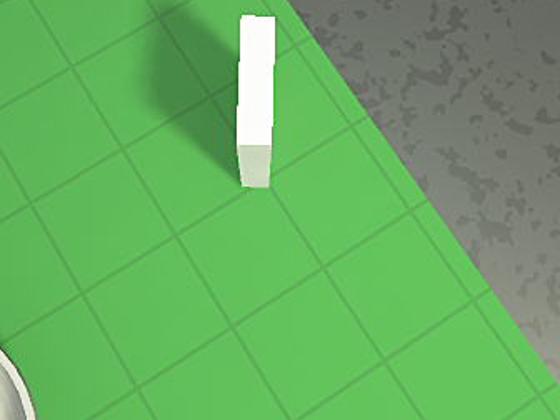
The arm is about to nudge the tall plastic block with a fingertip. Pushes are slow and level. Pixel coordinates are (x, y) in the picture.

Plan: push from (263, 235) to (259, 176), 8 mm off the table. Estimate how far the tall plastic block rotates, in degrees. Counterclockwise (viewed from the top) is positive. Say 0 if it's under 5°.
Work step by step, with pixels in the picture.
In the picture, it goes mostly up.
The center of mass is at (256, 111). Projected to the push's height, it's at (256, 130).
The push's line passes through the center of mass.
Pushing up, through the center of mass, slides it with almost no turn.
Answer: 0
